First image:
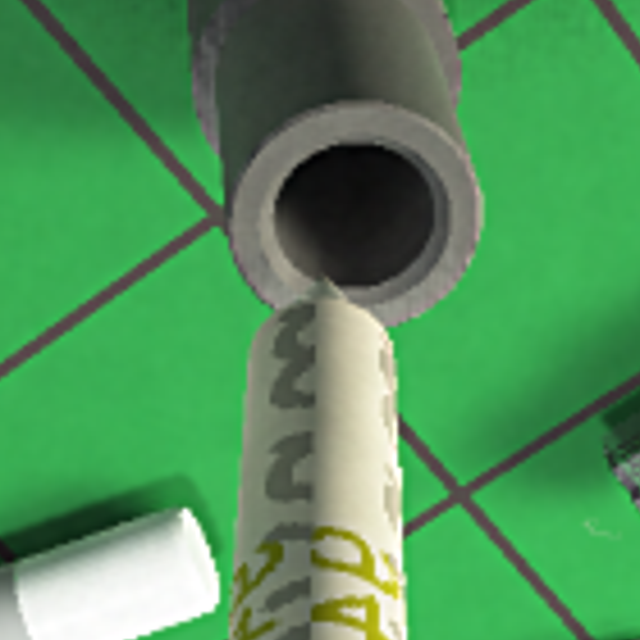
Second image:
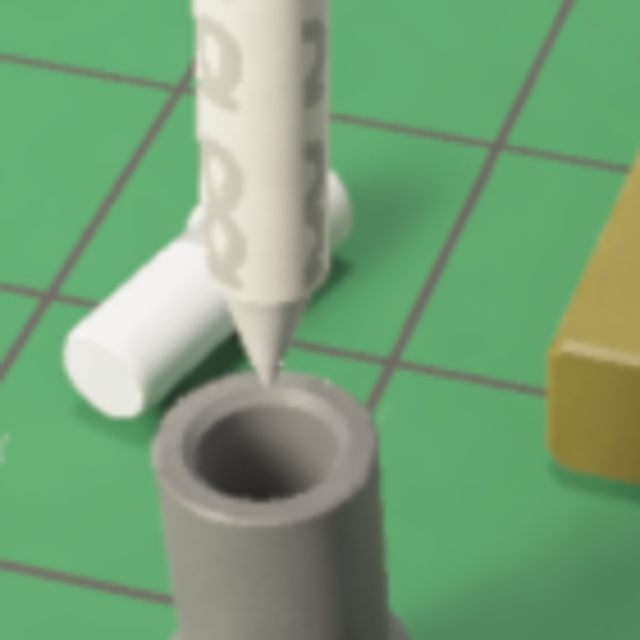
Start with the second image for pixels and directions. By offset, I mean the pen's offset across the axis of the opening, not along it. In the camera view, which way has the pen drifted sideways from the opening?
To the right
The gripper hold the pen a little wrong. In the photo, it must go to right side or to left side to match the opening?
Left side
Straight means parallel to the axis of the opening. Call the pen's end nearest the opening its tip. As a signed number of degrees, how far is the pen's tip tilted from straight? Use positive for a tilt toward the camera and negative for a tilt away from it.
+3°
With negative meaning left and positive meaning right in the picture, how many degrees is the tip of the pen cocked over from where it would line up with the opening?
-4°
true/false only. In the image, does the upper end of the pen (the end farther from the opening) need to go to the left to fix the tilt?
true
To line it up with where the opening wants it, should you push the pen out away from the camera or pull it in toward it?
Pull in
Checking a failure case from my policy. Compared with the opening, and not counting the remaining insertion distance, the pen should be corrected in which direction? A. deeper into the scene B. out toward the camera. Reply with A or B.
B
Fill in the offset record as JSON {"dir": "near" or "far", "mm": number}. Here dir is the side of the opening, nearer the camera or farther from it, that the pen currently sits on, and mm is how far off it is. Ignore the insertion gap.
{"dir": "far", "mm": 4.3}
